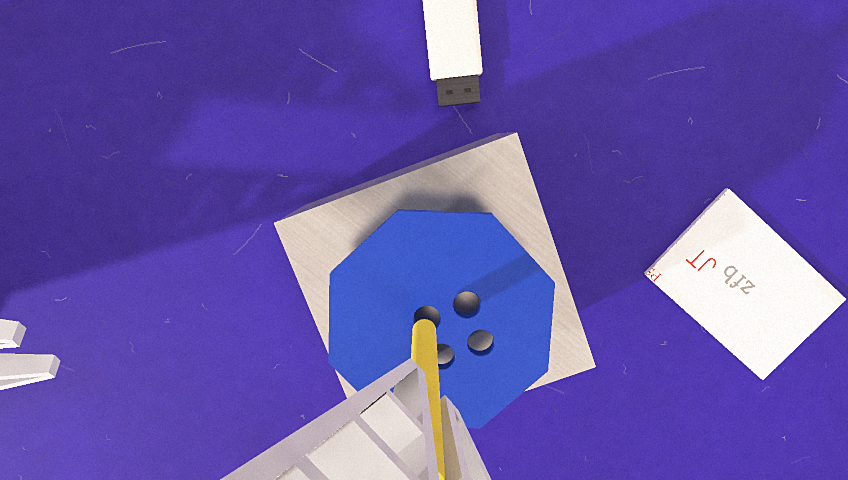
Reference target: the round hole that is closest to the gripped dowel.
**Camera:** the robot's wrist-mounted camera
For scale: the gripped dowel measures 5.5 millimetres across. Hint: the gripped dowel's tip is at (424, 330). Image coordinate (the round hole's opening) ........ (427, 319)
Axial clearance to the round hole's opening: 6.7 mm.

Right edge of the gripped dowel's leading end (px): (435, 330)
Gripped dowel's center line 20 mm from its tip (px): (424, 362)
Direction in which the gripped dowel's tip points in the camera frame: [0.00, -0.17, 0.99]
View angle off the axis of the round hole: 18°
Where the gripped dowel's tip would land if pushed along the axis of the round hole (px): (424, 321)
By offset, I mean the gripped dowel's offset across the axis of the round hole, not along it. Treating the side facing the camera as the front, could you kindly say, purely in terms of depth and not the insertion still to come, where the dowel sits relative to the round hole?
Behind it
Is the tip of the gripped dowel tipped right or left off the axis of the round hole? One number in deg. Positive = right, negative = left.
0
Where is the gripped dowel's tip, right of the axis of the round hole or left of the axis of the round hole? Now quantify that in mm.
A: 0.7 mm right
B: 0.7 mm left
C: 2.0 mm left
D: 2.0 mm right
B
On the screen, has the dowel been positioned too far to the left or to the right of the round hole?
It has been positioned too far to the left.
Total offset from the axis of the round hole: 0.9 mm
